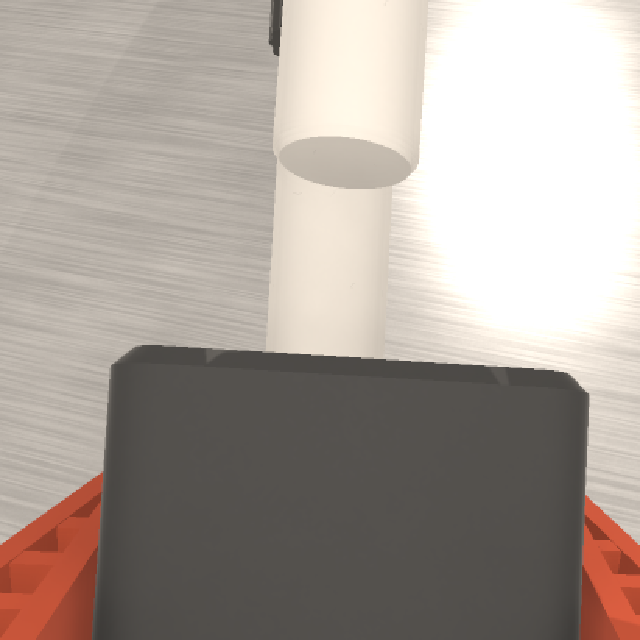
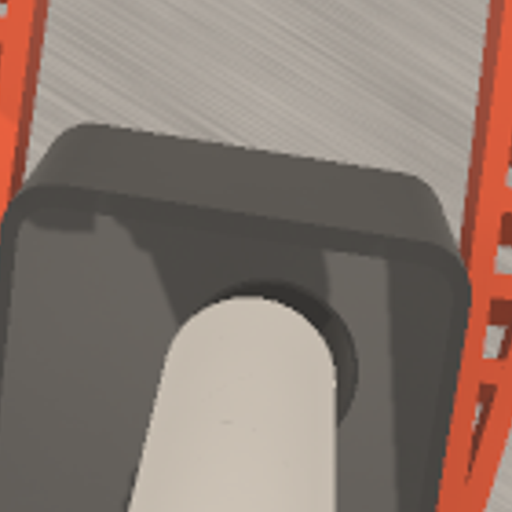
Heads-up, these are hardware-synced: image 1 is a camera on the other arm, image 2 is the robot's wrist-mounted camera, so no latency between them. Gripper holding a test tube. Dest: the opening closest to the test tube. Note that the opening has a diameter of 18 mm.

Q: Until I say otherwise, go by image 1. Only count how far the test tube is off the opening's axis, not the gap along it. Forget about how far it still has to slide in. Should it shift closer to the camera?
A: No
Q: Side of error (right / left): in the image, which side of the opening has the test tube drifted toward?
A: Right
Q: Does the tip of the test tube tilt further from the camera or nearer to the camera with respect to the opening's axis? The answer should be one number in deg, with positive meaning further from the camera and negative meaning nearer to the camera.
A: -3
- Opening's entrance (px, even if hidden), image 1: (317, 372)
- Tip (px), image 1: (345, 164)
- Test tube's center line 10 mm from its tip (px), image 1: (351, 79)
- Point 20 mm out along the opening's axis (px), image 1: (326, 200)
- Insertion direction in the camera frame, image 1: [-0.05, 1.00, -0.06]
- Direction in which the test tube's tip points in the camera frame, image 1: [-0.05, 0.99, -0.12]
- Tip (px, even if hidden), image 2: (250, 379)
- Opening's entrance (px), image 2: (267, 370)
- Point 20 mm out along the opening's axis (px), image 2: (265, 415)
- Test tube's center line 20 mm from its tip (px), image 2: (242, 441)
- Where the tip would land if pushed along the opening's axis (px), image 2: (253, 329)
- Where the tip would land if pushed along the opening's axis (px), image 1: (334, 368)
